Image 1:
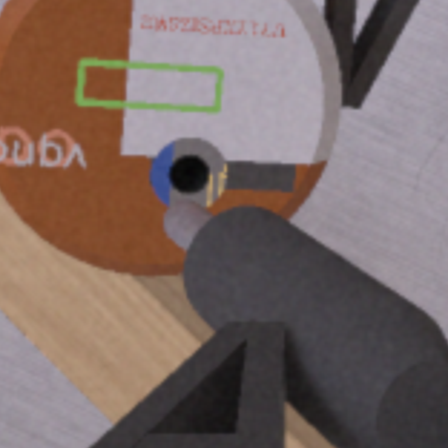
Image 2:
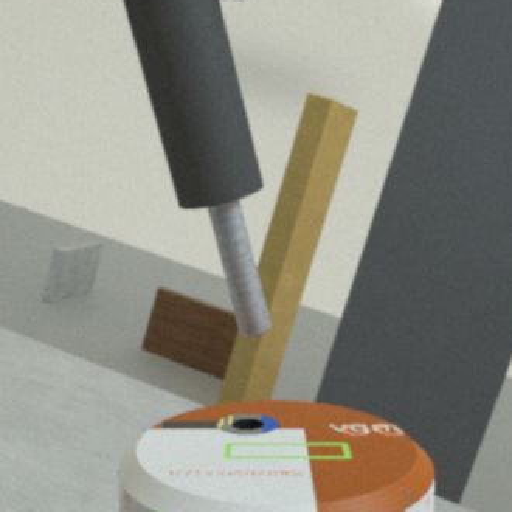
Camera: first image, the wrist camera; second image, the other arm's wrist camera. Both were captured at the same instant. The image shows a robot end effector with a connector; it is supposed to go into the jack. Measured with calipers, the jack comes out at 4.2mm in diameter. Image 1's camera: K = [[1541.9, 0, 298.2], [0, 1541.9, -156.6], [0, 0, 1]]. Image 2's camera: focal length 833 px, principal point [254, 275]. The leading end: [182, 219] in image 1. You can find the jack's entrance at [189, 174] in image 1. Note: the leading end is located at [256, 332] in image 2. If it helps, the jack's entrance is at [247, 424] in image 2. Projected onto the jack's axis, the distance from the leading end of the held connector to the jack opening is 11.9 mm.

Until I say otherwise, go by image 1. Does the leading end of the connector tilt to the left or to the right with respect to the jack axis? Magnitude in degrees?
Left, 15 degrees
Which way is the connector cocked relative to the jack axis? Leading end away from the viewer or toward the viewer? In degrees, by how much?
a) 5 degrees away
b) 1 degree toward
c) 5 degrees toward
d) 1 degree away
a
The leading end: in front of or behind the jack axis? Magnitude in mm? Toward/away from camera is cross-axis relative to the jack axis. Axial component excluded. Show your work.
Image 1: leading end at [182, 219], jack at [189, 174]
Image 2: leading end at [256, 332], jack at [247, 424]
Let g be the gap along the axis, d the offset away from image 1's camera, and s the offset to the right in image 1
s ≈ -1.2 mm
In image 1 it looks 4.0 mm out along the axis: 0.32 g + 0.95 d + 0.01 s = 4.0
In image 2 it looks 11.3 mm out along the axis: 0.94 g + 0.33 d - 0.06 s = 11.3
Solving: g = 11.9 mm, d = 0.2 mm
Answer: Behind, 0.2 mm
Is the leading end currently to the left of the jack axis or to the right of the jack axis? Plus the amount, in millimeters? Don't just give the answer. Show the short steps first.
Leading end at [182, 219], jack at [189, 174]
Gap along the axis ≈ 11.9 mm
Pushed straight in, it lands at [178, 177]
Its miss has a component of 11.6 px to the left
Scale that way ≈ 9.93 px/mm
Offset = 11.6 / 9.93 = 1.2 mm
Answer: Left, 1.2 mm
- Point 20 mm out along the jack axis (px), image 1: [198, 247]
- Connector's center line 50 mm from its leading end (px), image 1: [403, 397]
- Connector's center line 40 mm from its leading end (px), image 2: [173, 6]
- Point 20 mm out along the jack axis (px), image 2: [247, 269]
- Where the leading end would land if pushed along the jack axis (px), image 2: [256, 423]
